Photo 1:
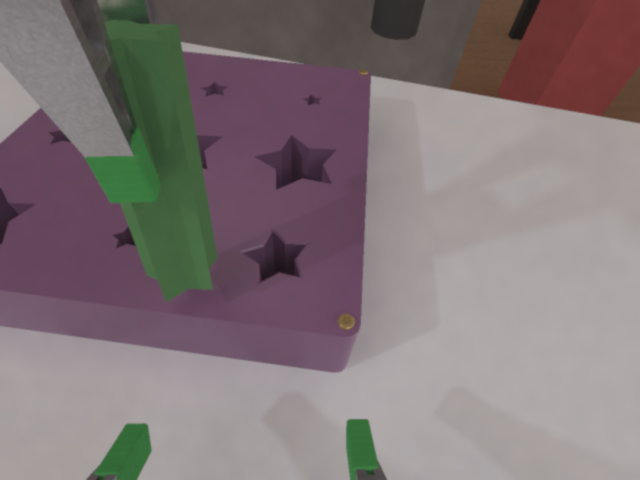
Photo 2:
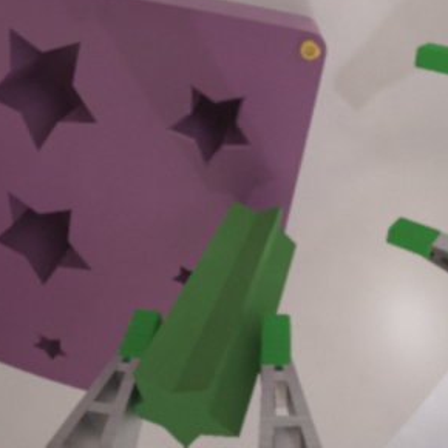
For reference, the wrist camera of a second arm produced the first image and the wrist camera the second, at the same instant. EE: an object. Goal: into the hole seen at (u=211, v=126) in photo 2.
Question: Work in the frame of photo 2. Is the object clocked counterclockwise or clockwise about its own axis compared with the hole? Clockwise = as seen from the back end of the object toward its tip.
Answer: Counterclockwise
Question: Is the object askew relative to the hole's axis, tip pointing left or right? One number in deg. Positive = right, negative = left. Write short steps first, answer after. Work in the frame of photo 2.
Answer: Tip at (258, 231)
50 mm back along its center line: (213, 333)
If it were straight, that would be at (249, 341)
The difference has a component of 36.7 px left
At about 4.28 px/mm, that's 36.7 / 4.28 = 8.6 mm
Its back end leans asin(8.6 / 50) = 10° that way, so its tip points right
Final answer: 10
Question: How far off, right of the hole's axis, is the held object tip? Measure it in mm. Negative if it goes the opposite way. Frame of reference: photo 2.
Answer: 21.9
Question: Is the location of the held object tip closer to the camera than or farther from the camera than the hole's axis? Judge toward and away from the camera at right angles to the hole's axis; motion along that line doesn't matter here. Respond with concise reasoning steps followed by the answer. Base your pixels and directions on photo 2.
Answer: Photo 2: tip at (258, 231), hole at (211, 126)
Photo 1: tip at (185, 274), hole at (276, 255)
Let g be the gap along the axis, d the offset away from photo 2's camera, and s the offset to the right in photo 2
s ≈ 21.9 mm
In photo 2 it looks 25.7 mm out along the axis: 0.37 g + 0.91 d - 0.17 s = 25.7
In photo 1 it looks -4.2 mm out along the axis: 0.58 g + 0.22 d - 0.79 s = -4.2
Solving: g = 12.2 mm, d = 27.4 mm
Final answer: Farther
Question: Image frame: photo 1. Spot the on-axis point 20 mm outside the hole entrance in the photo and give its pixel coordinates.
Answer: (274, 224)
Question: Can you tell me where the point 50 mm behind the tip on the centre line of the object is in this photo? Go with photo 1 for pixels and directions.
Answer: (150, 143)
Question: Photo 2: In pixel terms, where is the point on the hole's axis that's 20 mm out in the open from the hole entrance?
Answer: (201, 150)
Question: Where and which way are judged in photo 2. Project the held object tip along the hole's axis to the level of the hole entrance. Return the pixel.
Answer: (260, 212)
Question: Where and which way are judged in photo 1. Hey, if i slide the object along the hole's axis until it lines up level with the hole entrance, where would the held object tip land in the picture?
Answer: (192, 291)
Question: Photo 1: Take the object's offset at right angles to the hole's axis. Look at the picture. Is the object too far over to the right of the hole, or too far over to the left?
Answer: left
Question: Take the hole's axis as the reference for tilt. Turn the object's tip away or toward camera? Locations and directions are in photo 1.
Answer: away
